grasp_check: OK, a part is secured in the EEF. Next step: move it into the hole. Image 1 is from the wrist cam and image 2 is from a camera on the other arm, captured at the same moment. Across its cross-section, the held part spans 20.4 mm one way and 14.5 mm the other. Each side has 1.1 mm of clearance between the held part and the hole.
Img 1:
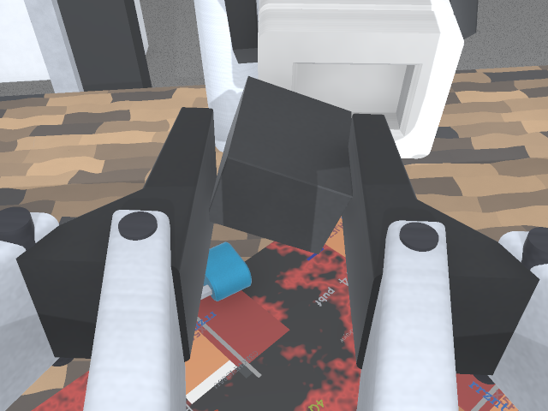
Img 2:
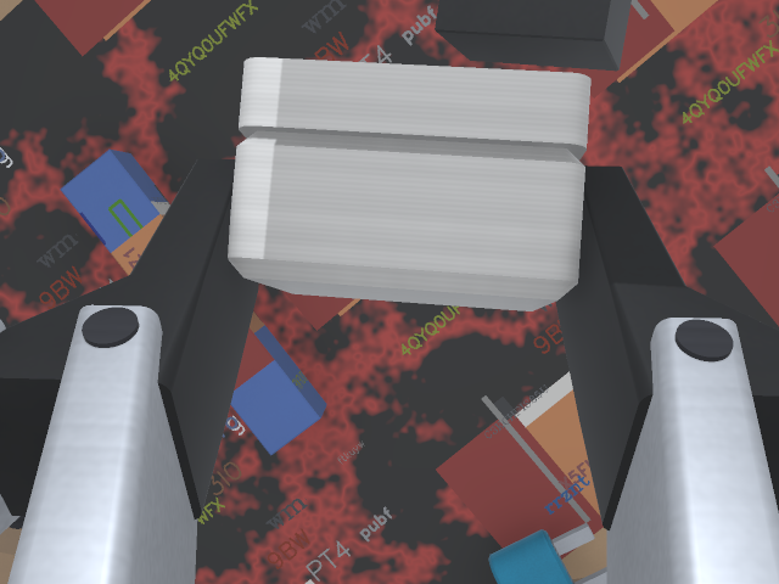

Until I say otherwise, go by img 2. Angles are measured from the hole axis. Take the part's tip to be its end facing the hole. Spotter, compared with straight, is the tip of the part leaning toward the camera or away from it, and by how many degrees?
Away from the camera, 8°
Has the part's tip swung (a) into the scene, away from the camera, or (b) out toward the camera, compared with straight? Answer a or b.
a
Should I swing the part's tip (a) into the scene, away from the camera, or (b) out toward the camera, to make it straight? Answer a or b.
b
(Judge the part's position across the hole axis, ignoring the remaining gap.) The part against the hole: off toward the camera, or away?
toward the camera
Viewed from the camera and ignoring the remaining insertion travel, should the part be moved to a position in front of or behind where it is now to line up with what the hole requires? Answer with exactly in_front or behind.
behind
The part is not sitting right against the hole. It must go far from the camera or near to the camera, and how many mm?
Far from the camera, by 1 mm.
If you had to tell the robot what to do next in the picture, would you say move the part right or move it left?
I'd say move it left.
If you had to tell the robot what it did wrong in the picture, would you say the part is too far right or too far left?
I'd say it's too far right.
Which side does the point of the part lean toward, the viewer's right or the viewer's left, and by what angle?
The viewer's left, 5°
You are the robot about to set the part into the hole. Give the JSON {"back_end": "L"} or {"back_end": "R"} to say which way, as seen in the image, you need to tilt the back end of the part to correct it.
{"back_end": "L"}
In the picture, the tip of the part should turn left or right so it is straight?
right
